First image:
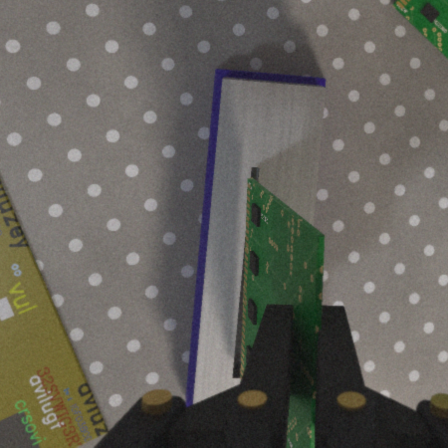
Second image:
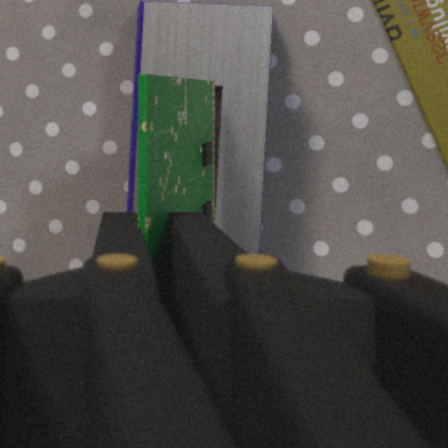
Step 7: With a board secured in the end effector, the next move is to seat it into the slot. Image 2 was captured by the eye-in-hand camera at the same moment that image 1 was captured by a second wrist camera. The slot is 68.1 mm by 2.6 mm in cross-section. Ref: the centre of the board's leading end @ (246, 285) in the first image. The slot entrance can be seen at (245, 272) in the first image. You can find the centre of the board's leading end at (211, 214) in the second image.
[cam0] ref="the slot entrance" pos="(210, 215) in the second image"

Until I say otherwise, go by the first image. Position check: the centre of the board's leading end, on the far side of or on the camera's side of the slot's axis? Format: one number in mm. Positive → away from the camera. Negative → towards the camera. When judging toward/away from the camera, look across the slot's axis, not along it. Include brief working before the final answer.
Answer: Leading end at (246, 285), slot at (245, 272)
Gap along the axis ≈ 7.0 mm
Pushed straight in, it lands at (245, 277)
Its miss has a component of 4.7 px away from the camera
Scale that way ≈ 3.09 px/mm
Offset = 4.7 / 3.09 = 1.5 mm
Answer: 1.5

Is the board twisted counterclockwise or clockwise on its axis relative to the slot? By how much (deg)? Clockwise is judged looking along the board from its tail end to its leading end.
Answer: counterclockwise, 3°

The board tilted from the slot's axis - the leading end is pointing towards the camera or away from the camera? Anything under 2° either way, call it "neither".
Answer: neither

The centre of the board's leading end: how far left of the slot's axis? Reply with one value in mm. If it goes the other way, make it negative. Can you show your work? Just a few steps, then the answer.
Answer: Leading end at (246, 285), slot at (245, 272)
Gap along the axis ≈ 7.0 mm
Pushed straight in, it lands at (245, 277)
Its miss has a component of 0.4 px left
Scale that way ≈ 3.16 px/mm
Offset = 0.4 / 3.16 = 0.1 mm
Answer: 0.1

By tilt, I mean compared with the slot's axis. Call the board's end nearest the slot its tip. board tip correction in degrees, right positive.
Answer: 13

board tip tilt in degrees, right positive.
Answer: -13
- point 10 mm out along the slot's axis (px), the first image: (246, 284)
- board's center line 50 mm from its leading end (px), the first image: (297, 364)
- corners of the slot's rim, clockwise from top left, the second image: (212, 86), (222, 87), (208, 343), (198, 342)
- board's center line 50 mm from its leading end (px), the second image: (161, 261)
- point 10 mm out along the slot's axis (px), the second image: (212, 223)
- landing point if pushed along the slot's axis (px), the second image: (210, 209)

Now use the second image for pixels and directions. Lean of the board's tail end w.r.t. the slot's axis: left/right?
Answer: left
